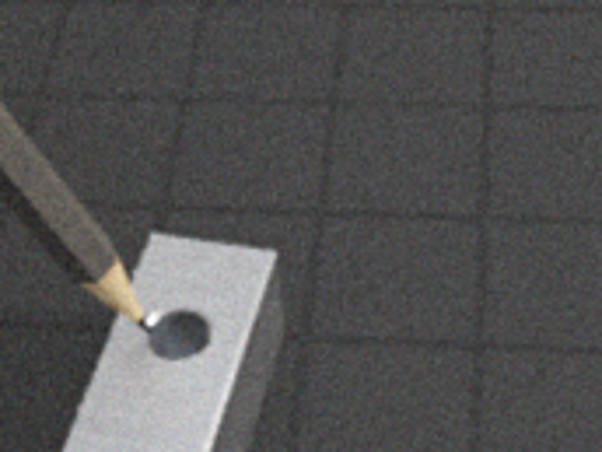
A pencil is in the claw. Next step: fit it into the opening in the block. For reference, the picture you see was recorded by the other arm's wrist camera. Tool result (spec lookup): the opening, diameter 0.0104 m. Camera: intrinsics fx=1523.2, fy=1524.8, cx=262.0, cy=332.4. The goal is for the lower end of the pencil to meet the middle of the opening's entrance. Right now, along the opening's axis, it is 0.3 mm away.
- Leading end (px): [149, 331]
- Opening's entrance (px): [178, 332]
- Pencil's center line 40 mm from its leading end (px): [26, 182]
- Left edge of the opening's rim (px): [146, 338]
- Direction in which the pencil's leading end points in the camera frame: [0.38, 0.53, 0.76]
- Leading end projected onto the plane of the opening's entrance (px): [149, 332]

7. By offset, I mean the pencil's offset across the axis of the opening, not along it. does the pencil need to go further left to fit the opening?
no

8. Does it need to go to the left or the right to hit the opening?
right
